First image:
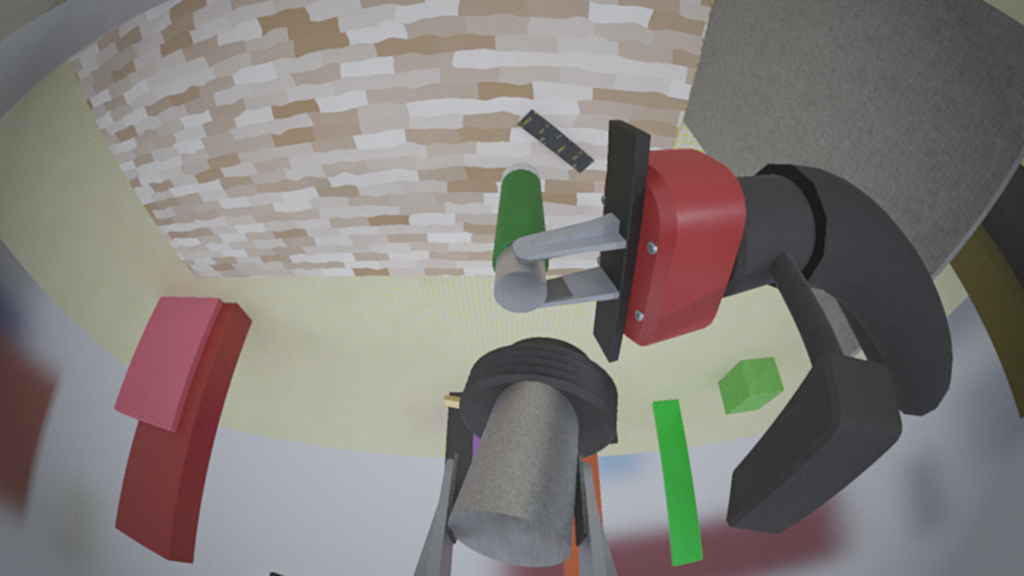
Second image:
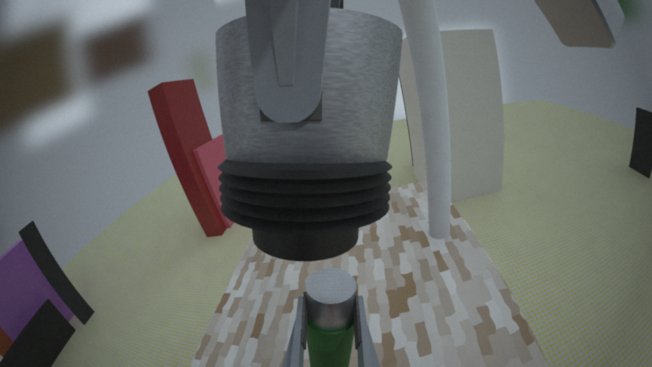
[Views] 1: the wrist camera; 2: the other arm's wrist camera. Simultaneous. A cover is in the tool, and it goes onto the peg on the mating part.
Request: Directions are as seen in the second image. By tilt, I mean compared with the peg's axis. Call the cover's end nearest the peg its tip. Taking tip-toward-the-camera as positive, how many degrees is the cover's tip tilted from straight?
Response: 11 degrees
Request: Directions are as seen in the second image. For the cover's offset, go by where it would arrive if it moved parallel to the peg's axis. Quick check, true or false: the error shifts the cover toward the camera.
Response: True
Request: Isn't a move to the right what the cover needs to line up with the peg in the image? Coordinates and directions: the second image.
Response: Yes
